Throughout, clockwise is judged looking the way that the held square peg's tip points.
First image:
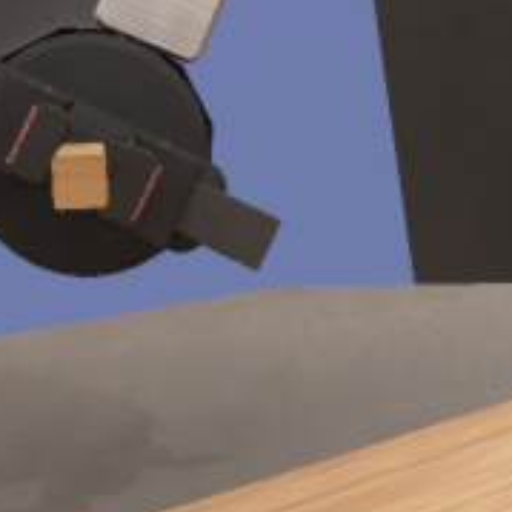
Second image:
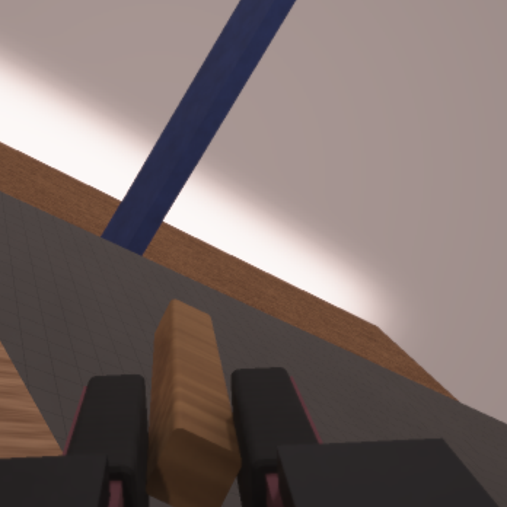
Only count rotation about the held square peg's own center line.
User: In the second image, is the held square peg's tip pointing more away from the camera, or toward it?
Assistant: away
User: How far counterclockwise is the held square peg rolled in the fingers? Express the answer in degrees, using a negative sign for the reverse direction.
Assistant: -29
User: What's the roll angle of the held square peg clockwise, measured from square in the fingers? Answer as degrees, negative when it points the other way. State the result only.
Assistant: 29
